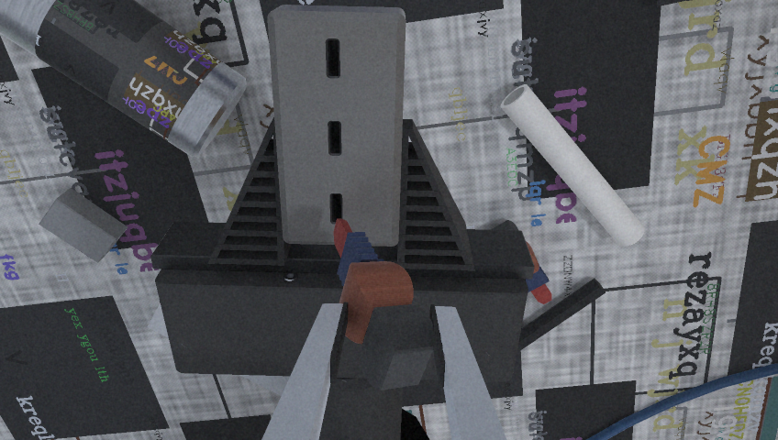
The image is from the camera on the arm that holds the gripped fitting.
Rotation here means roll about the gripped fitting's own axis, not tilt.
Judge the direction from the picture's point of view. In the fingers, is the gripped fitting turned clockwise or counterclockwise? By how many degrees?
Clockwise, 14°
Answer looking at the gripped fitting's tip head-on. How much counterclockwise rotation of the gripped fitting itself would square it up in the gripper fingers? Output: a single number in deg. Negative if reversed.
-14
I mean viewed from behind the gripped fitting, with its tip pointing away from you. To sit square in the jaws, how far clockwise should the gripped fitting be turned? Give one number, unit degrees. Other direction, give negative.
-14
